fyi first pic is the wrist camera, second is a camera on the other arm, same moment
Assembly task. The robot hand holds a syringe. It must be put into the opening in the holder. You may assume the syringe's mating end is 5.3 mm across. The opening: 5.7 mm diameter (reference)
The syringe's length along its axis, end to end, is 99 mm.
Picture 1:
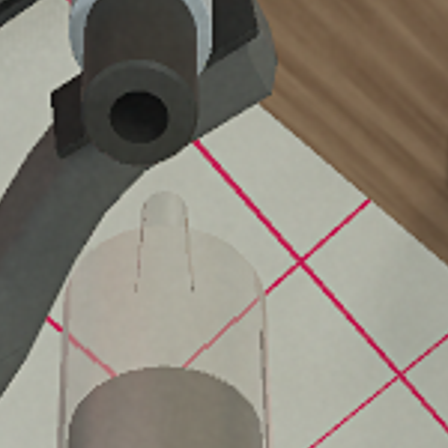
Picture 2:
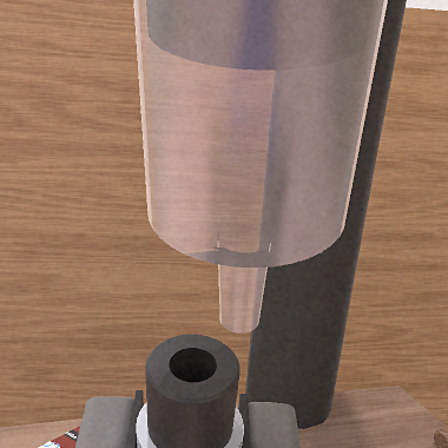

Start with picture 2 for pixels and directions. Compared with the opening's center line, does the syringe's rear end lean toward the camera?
No
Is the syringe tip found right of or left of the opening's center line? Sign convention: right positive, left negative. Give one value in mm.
4.9
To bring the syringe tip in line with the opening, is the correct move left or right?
Left
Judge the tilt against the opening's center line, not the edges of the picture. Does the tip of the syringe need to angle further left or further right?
Further left
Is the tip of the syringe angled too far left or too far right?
Too far right
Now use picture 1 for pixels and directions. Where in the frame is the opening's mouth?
[139, 117]
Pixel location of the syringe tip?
[164, 210]
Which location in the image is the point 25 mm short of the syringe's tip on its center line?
[165, 405]
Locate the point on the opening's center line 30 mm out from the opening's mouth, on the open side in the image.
[134, 358]
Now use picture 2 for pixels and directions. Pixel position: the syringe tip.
[239, 320]
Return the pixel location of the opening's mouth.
[192, 364]
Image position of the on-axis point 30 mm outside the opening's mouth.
[203, 115]
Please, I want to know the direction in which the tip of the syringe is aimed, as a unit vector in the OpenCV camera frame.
[-0.01, 0.71, 0.70]
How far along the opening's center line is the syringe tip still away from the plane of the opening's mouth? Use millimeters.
7.4 mm
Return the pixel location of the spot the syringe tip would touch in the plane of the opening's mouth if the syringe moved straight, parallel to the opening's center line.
[234, 366]
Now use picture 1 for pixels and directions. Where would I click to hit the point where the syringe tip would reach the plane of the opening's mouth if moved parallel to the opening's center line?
[164, 156]
